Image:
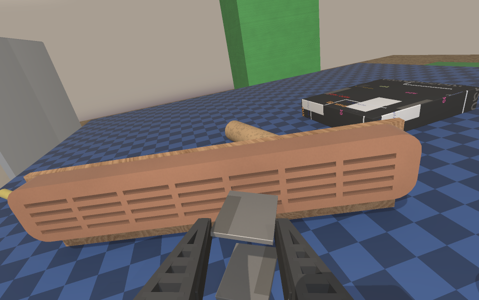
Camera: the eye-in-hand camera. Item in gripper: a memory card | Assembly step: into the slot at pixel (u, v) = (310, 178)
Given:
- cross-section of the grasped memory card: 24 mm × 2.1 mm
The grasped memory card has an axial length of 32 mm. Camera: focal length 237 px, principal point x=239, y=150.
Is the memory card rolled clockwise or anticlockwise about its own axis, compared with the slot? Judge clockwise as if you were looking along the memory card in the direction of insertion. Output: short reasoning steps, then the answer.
Across its leading end, its midline runs from x=230, y=192 to x=277, y=197
Matched to the slot, that would run from x=230, y=195 to x=277, y=193
So it's rolled about 9° clockwise
Final answer: clockwise
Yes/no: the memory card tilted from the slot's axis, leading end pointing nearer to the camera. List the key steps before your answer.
Leading end at x=253, y=194
30 mm back along its center line: x=241, y=235
If it were straight, that would be at x=256, y=240
The difference has a component of 7.4 px nearer to the camera
At about 2.07 px/mm, that's 7.4 / 2.07 = 3.6 mm
Its rear end leans asin(3.6 / 30) = 7° that way, so its leading end points further from the camera
Final answer: no
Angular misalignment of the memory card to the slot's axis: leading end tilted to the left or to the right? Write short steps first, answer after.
Leading end at x=253, y=194
30 mm back along its center line: x=241, y=235
If it were straight, that would be at x=256, y=240
The difference has a component of 12.7 px to the left
At about 2.59 px/mm, that's 12.7 / 2.59 = 4.9 mm
Its rear end leans asin(4.9 / 30) = 9° that way, so its leading end points to the right
Final answer: right
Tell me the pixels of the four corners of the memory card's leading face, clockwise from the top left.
x=229, y=190, x=278, y=195, x=277, y=199, x=230, y=193
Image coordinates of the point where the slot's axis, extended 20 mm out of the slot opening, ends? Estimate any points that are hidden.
x=323, y=202
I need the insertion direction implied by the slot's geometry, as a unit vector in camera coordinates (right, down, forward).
[0.01, -0.41, 0.91]
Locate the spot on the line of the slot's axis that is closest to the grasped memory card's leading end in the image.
x=313, y=182
